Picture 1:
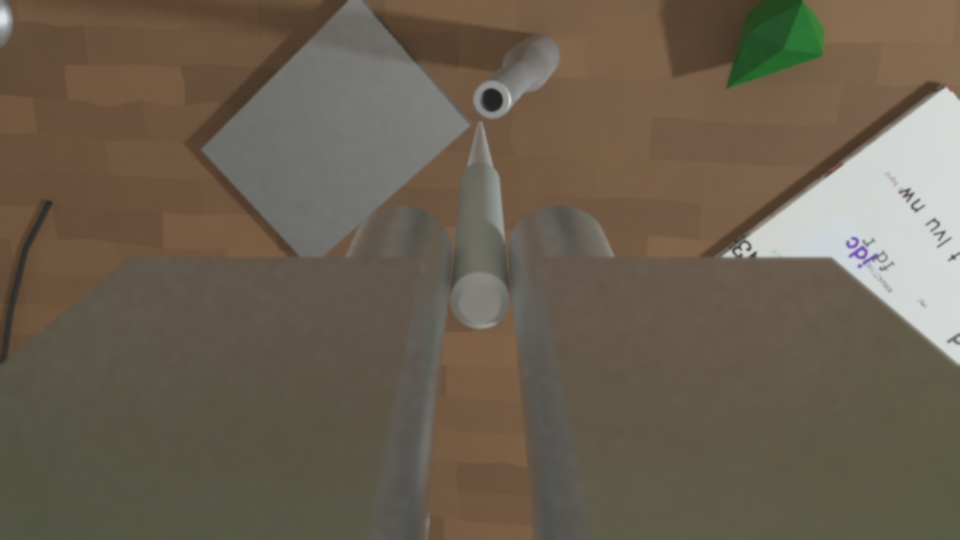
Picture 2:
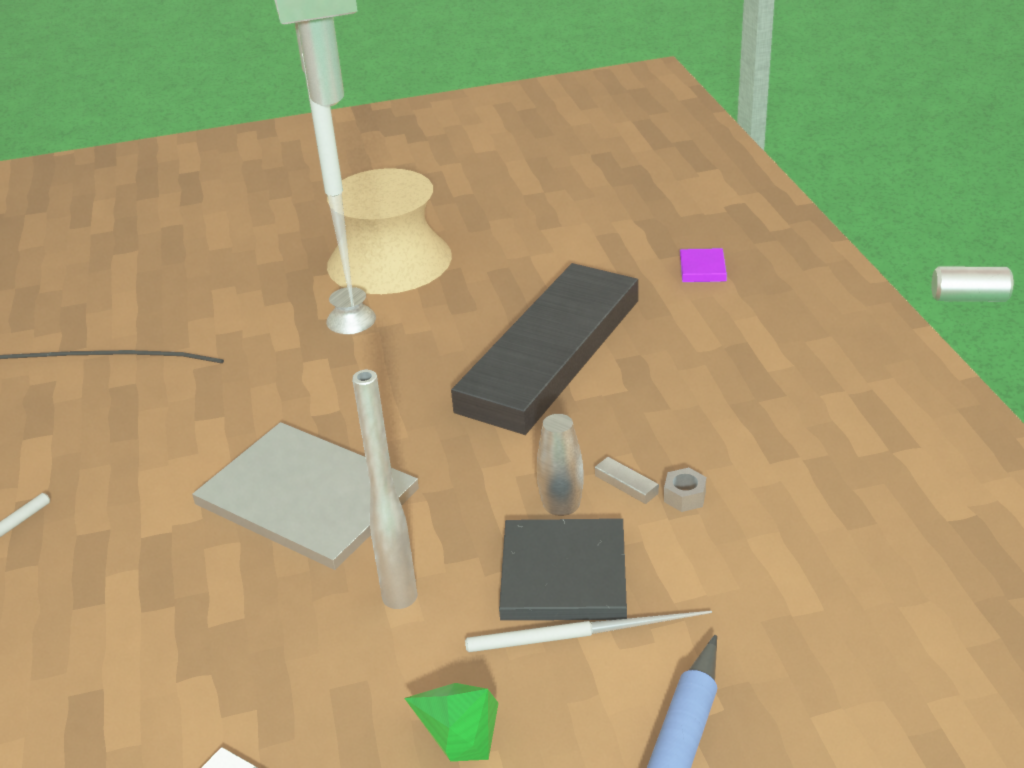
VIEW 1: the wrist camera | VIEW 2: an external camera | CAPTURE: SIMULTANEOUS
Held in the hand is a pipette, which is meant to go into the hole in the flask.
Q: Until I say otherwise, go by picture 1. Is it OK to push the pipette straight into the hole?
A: No. Tilt the pipette's rear end 9° left, pivoting on its leading end. Move the pipette 3 mm left. Then guide it straight in.
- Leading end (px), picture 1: (479,123)
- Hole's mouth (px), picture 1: (491,100)
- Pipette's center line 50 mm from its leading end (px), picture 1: (479,174)
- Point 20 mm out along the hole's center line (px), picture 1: (479,111)
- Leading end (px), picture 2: (352,306)
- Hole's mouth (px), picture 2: (364,376)
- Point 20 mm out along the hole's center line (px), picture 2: (357,335)
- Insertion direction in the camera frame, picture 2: [0.06, 0.80, 0.59]
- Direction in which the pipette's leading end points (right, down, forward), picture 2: [0.03, 0.70, 0.71]
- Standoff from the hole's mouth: 35 mm
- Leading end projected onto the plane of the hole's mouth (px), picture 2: (364,380)
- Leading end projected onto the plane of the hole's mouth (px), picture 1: (501,101)

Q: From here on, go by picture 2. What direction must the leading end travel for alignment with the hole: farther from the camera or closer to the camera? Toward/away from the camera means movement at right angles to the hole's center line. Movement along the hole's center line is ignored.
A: Farther

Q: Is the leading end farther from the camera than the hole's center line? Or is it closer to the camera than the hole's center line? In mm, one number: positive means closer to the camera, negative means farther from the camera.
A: 3
